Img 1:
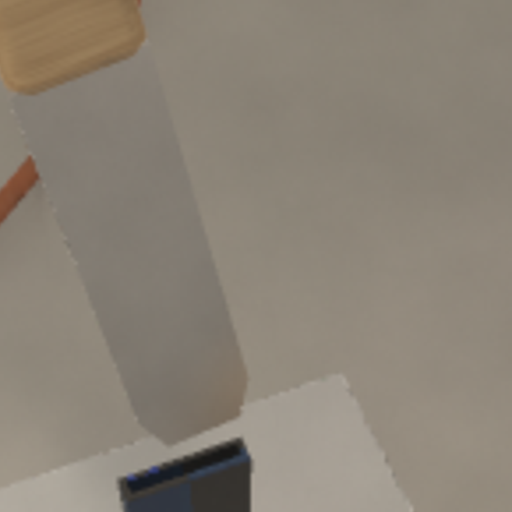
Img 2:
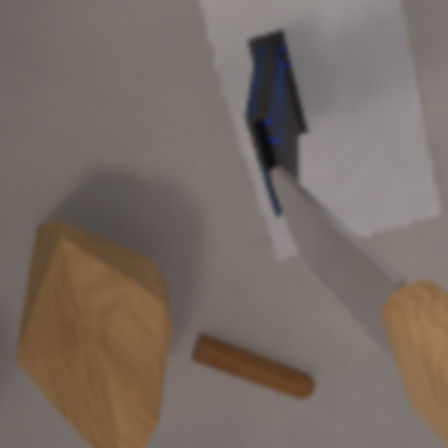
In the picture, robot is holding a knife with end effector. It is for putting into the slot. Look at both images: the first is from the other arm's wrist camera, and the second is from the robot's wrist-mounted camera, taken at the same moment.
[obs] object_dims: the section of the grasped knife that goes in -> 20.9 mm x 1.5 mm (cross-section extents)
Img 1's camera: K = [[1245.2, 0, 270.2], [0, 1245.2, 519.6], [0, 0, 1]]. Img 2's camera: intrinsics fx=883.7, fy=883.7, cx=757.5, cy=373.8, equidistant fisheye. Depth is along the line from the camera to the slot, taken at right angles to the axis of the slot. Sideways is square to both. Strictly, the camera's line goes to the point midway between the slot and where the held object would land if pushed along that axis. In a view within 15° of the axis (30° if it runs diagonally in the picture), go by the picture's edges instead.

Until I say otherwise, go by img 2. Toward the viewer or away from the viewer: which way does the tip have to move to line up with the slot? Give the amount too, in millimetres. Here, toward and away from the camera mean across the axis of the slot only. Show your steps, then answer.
Img 2: tip at [281, 203], slot at [271, 165]
Img 1: tip at [204, 430], slot at [184, 468]
Let g be the gap along the axis, d the offset away from img 2's camera, and s the offset to the right in img 2
s ≈ 2.4 mm
In img 2 it looks 7.6 mm out along the axis: 0.45 g + 0.89 d - 0.01 s = 7.6
In img 1 it looks 4.0 mm across the axis (right is positive): 1.0 d + 0.03 s = 4.0
Solving: g = 9.2 mm, d = 3.9 mm
Answer: Toward, 3.9 mm
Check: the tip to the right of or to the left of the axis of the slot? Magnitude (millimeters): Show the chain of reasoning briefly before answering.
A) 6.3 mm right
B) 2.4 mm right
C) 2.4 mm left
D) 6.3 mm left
Tip at [281, 203], slot at [271, 165]
Gap along the axis ≈ 9.3 mm
Pushed straight in, it lands at [281, 182]
Its miss has a component of 10.9 px to the right
Scale that way ≈ 4.53 px/mm
Offset = 10.9 / 4.53 = 2.4 mm
Answer: B
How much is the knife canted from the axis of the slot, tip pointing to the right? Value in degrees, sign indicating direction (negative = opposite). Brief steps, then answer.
Tip at [281, 203]
50 mm back along its center line: [365, 289]
If it were straight, that would be at [280, 355]
The difference has a component of 83.3 px to the right
At about 6.06 px/mm, that's 83.3 / 6.06 = 13.7 mm
Its tail end leans asin(13.7 / 50) = 16° that way, so its tip points to the left
Answer: -16
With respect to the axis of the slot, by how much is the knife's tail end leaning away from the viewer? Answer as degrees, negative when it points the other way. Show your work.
Tip at [281, 203]
50 mm back along its center line: [365, 289]
If it were straight, that would be at [280, 355]
The difference has a component of 53.5 px toward the viewer
At about 5.1 px/mm, that's 53.5 / 5.1 = 10.5 mm
Its tail end leans asin(10.5 / 50) = 12° that way, so its tip points away from the viewer
Answer: -12
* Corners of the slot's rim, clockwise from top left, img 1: [125, 481], [237, 443], [242, 455], [130, 494]
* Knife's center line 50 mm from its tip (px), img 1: [123, 198]
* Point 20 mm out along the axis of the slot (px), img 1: [180, 412]
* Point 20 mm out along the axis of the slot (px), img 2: [269, 212]
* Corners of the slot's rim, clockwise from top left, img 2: [251, 121], [264, 117], [291, 207], [279, 211]
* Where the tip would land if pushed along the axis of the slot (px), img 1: [205, 456]
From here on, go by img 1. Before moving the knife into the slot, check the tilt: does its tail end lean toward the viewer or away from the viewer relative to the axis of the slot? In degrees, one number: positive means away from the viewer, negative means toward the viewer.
16
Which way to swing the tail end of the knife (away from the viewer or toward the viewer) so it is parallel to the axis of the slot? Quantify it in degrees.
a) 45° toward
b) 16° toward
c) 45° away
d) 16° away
b
